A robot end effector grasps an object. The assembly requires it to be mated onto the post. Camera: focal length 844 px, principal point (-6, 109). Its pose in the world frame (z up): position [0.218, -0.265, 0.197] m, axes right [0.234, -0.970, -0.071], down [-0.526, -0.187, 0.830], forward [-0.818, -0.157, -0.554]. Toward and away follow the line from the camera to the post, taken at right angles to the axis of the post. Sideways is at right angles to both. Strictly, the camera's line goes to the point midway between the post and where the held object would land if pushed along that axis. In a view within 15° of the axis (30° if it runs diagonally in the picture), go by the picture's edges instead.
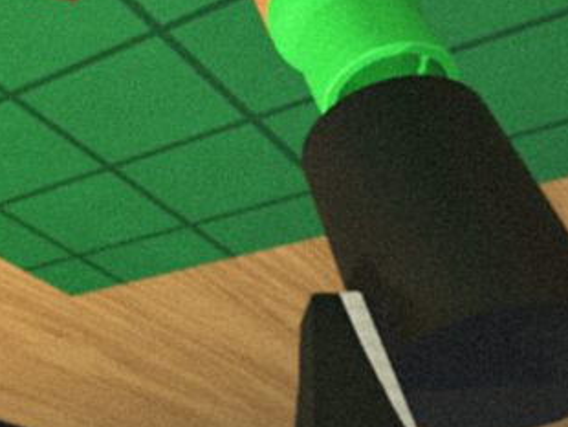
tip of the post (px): (391, 97)
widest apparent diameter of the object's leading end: 195 px
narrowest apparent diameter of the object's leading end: 125 px
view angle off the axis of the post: 45°
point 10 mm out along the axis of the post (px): (422, 152)
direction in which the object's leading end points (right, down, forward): [0.03, -0.64, 0.77]
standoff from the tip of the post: 5 mm
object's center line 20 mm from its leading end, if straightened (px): (463, 275)
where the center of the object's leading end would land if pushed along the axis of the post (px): (377, 115)
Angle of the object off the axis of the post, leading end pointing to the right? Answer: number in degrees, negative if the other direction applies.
1
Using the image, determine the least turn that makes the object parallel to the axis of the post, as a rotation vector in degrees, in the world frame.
[2, 0, -1]
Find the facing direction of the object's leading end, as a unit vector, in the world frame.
[-0.28, -0.03, -0.96]
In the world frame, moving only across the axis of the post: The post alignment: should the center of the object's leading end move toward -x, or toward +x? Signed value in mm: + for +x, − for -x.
3
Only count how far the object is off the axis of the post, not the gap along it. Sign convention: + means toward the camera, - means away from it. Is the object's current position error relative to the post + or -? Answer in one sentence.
The error is -.
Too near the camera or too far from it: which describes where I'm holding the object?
Too far from it.
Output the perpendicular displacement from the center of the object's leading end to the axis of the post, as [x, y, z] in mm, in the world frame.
[3.0, 0.0, -0.9]
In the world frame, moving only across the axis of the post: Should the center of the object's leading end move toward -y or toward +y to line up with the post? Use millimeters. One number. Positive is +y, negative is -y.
0
